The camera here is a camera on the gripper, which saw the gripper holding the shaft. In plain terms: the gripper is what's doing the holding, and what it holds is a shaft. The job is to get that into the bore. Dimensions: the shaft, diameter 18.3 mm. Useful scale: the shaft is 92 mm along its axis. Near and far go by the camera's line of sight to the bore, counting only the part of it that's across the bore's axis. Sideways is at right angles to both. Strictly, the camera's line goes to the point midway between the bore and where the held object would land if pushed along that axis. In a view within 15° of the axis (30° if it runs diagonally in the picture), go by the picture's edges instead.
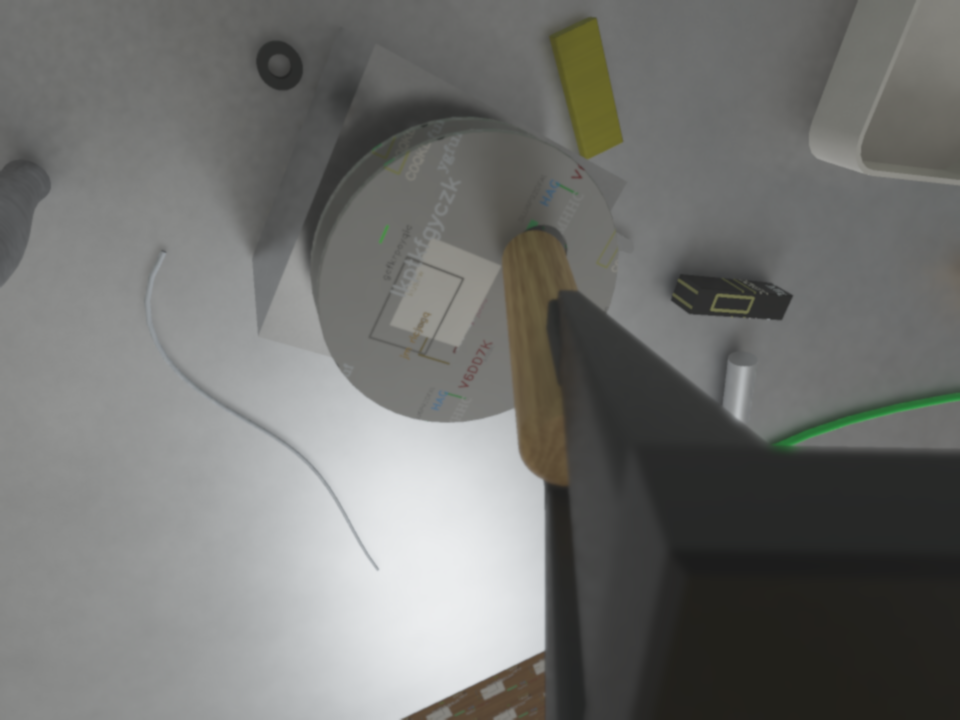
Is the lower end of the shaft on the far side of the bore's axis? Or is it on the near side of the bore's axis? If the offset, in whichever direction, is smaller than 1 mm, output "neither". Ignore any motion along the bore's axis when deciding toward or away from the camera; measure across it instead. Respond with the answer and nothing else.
Near side

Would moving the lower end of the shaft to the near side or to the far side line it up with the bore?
Far side

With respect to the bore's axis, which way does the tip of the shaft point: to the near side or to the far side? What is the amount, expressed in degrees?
15° to the far side

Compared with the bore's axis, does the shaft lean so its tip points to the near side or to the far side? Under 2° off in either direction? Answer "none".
Far side

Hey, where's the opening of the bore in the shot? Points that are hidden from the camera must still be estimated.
(538,255)

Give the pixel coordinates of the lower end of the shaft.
(533,259)

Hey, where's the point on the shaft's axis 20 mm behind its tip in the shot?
(538,285)

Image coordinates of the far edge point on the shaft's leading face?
(549,275)

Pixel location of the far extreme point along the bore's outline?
(557,273)

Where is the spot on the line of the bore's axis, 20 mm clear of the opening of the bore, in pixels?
(567,282)

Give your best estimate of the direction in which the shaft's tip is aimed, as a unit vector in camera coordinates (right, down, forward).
[0.00, -0.48, 0.88]

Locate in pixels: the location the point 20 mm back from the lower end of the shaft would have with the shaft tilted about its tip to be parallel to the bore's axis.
(562,286)

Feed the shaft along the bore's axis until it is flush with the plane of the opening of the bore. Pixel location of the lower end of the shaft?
(530,256)
